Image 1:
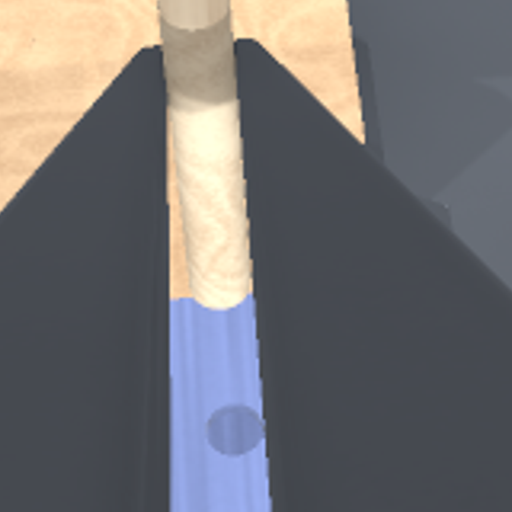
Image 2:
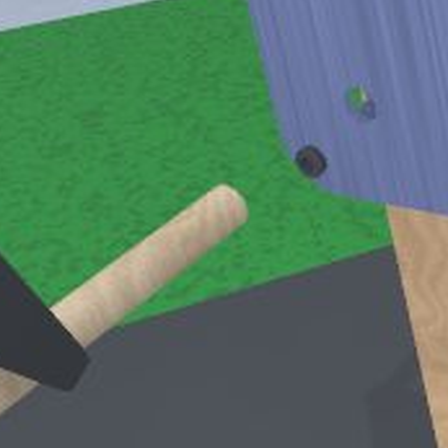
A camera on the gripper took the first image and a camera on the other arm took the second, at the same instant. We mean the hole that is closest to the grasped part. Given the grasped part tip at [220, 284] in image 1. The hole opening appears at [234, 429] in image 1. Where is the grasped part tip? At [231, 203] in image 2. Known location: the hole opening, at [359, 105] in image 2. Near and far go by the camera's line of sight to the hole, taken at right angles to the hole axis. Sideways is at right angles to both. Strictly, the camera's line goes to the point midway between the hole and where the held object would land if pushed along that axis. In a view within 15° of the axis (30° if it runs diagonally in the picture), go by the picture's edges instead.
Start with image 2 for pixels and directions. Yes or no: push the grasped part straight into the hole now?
Yes. It's lined up and straight, so push it straight in.
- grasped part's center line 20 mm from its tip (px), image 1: [207, 148]
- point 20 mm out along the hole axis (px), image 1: [223, 320]
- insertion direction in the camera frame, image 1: [0.02, 0.68, 0.73]
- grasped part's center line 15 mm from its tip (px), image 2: [138, 274]
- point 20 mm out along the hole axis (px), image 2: [263, 178]
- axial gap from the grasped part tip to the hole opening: 25.8 mm
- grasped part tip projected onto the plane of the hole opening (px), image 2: [360, 106]
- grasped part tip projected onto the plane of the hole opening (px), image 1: [234, 429]
